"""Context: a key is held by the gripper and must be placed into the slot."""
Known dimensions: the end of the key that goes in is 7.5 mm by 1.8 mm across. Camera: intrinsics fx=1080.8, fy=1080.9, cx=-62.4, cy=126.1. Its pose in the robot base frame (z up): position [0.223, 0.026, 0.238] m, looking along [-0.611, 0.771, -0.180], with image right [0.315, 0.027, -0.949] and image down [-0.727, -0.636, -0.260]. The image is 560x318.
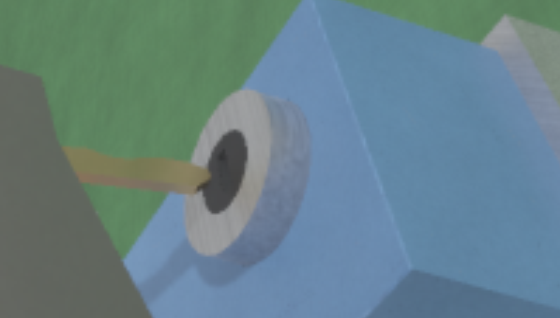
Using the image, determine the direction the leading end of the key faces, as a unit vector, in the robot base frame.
[0.13, 0.07, -0.99]

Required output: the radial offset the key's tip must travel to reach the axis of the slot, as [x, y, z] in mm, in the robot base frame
[1.9, 0.1, 0.0]

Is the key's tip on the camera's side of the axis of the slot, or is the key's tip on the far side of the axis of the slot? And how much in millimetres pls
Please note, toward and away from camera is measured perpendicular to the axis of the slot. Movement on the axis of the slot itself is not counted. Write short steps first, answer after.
Leading end at (207, 177), slot at (224, 171)
Gap along the axis ≈ 1.9 mm
Pushed straight in, it lands at (218, 180)
Its miss has a component of 3.2 px away from the camera
Scale that way ≈ 2.85 px/mm
Offset = 3.2 / 2.85 = 1.1 mm
=> Far side, 1.1 mm

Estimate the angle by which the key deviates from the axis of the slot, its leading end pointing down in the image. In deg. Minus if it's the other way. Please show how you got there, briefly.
Leading end at (207, 177)
20 mm back along its center line: (83, 163)
If it were straight, that would be at (88, 144)
The difference has a component of 19.1 px down in the image
At about 6.58 px/mm, that's 19.1 / 6.58 = 2.9 mm
Its rear end leans asin(2.9 / 20) = 8° that way, so its leading end points up in the image
=> -8

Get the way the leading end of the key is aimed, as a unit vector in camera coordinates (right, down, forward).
[0.98, 0.12, 0.15]

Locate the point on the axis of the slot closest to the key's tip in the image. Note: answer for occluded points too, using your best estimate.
(213, 168)
